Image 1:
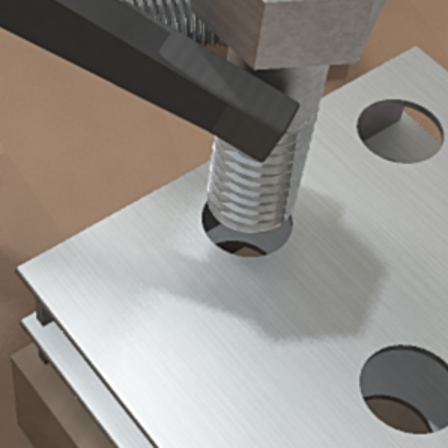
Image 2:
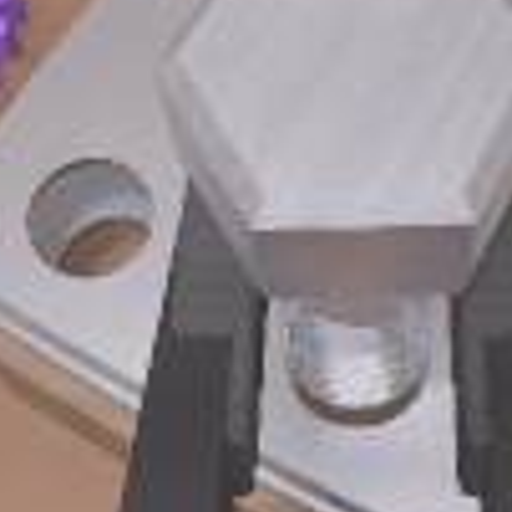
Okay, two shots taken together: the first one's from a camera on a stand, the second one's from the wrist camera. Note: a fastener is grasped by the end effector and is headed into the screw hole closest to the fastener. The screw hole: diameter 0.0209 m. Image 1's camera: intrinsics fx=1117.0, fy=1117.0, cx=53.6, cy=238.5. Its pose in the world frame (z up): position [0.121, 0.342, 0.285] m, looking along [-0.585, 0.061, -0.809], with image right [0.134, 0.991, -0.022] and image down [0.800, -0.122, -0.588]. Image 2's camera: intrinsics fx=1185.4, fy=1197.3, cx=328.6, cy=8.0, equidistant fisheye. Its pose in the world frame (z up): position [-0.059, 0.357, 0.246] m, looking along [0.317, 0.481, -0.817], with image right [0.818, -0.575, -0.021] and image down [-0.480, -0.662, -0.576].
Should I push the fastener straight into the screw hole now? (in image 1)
Yes. It's lined up and straight, so slide it straight in.
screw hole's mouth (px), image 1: [246, 220]
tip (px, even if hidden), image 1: [250, 200]
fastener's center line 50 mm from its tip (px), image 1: [282, 37]
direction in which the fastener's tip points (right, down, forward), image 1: [0.02, 0.59, 0.81]
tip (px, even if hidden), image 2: [357, 344]
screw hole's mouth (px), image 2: [357, 360]
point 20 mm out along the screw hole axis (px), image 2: [357, 312]
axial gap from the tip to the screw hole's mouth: 7 mm
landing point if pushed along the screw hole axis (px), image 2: [357, 360]
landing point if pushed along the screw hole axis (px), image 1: [246, 220]
